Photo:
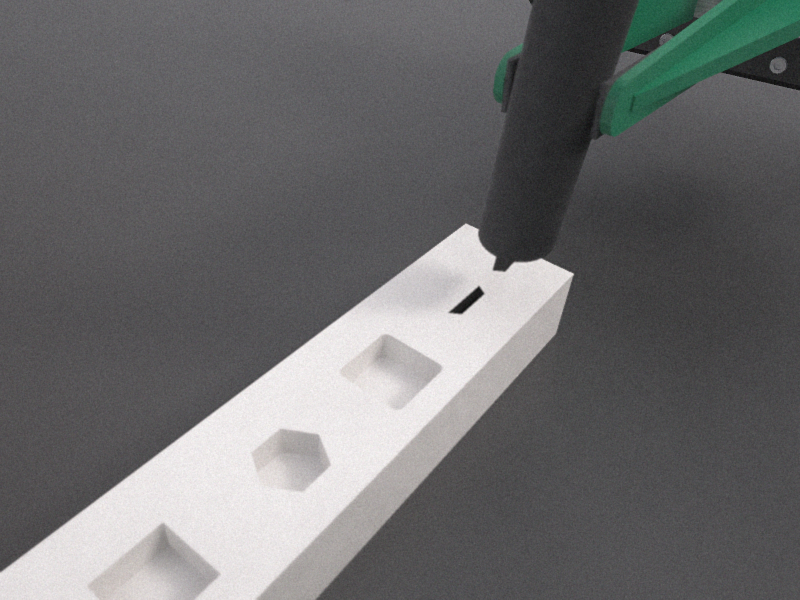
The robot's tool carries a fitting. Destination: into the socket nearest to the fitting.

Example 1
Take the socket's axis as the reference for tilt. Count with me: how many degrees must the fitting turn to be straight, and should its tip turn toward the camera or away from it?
3 degrees, toward the camera.
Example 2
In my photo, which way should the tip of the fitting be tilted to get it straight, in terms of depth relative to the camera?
Toward the camera
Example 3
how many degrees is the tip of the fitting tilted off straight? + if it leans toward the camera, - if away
-3°
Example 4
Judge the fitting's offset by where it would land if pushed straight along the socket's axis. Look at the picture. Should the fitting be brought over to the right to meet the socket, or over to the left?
left
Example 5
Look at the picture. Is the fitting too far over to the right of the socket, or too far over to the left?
right
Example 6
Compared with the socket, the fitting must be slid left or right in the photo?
Left
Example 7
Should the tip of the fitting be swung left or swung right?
It should be swung right.
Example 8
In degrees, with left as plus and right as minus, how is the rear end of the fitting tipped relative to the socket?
-3°
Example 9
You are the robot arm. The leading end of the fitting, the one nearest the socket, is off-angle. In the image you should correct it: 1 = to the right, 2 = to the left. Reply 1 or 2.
1
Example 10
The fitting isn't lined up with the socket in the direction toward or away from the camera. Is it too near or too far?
Too far
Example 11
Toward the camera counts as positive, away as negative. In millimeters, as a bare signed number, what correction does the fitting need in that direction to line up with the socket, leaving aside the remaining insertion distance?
5
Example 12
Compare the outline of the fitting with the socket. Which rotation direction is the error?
Counterclockwise
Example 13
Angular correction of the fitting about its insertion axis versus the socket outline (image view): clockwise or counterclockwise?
clockwise
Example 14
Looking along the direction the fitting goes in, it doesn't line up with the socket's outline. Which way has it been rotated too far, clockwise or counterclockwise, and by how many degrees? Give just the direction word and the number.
counterclockwise 4
